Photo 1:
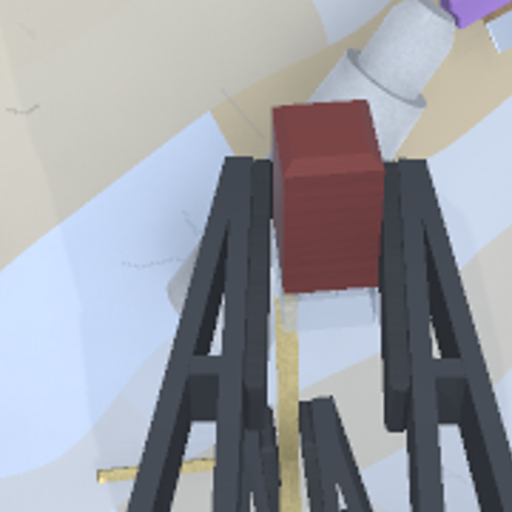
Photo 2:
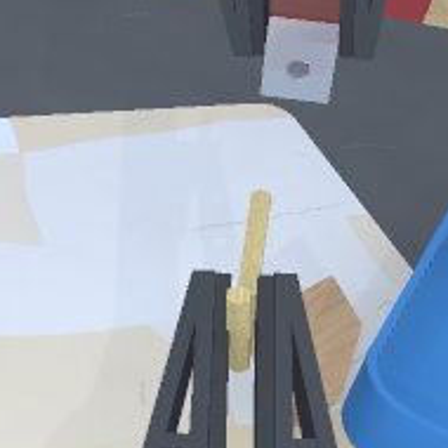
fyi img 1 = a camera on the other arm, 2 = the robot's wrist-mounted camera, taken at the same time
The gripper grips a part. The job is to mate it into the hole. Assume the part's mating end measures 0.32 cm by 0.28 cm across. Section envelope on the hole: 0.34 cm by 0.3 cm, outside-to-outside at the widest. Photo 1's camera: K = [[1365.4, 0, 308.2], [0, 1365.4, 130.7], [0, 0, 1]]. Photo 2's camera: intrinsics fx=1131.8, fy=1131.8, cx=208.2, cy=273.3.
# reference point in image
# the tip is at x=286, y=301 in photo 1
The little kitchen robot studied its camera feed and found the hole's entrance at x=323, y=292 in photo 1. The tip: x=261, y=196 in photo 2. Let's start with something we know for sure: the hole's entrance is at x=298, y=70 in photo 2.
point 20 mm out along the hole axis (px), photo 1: x=321, y=404
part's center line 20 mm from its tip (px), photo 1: x=287, y=408
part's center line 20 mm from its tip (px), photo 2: x=247, y=296
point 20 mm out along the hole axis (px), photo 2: x=286, y=164
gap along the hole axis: 14.3 mm
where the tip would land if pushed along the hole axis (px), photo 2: x=270, y=131
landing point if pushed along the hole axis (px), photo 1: x=285, y=218
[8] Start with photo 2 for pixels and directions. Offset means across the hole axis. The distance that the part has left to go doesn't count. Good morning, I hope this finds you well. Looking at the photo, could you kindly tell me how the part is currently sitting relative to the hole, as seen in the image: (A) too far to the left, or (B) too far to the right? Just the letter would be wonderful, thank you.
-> A
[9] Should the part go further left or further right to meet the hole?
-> right
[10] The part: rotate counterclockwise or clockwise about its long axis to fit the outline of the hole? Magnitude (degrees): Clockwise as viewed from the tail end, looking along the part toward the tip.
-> Hard to tell from this view: somewhere between 28° clockwise and 3° counterclockwise. A closer look or another angle would help.
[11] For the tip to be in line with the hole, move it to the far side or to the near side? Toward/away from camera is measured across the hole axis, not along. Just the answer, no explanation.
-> near side
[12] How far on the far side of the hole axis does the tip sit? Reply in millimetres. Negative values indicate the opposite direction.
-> 11.9
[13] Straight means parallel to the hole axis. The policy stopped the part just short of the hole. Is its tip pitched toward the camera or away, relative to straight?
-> Its tip is pitched away from the camera.
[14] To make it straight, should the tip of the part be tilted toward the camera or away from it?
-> The tip should be tilted 4° toward the camera.
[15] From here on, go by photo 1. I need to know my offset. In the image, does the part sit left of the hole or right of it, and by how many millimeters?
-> Left of it, 4.3 mm
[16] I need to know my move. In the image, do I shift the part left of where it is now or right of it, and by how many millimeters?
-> Right of it, 4.3 mm
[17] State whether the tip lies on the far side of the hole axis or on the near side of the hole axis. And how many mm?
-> 11.4 mm to the far side
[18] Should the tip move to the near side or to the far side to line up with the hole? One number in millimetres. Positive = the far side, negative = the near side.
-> -11.4
